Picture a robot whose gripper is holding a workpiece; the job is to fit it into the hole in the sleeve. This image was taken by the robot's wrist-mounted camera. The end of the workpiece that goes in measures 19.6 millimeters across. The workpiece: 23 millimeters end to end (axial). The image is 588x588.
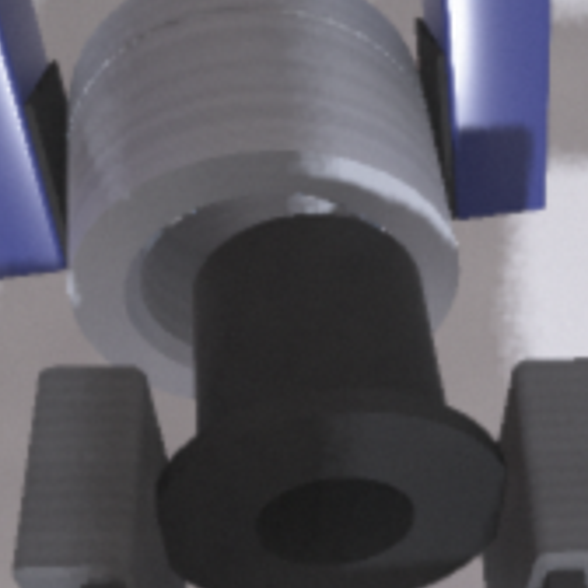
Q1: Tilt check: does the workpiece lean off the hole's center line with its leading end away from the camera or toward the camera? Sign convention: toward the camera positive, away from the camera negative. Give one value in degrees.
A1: -5
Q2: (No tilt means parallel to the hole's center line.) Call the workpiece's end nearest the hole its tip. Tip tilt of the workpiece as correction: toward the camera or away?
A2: As correction, the tip should be tilted 5° toward the camera.
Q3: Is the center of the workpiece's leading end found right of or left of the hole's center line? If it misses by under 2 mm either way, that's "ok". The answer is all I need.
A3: right
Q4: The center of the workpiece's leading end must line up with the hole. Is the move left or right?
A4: left
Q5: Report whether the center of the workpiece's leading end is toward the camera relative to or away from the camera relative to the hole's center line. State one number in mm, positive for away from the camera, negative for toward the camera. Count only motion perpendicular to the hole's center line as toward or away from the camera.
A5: -7
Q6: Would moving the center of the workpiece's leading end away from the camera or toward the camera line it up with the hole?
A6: away
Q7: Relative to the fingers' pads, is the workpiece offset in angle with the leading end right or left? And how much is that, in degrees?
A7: left, 5 deg
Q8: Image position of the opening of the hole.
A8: [269, 296]
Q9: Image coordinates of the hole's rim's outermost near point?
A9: [257, 207]
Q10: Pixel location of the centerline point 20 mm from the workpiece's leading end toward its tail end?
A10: [332, 494]
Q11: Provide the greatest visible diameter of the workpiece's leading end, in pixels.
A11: 231 px
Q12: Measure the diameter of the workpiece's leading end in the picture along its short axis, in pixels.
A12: 161 px
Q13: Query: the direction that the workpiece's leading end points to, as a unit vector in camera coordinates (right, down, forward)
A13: [-0.14, -0.82, 0.56]
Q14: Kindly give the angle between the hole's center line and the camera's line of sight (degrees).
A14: 50 deg
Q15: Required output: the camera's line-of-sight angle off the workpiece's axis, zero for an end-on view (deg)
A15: 46 deg
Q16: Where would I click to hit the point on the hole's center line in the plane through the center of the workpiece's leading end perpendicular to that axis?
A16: [275, 352]
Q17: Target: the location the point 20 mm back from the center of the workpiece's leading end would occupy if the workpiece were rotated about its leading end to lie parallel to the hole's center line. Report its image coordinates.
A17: [334, 505]
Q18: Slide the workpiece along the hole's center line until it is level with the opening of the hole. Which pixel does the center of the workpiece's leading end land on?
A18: [300, 243]
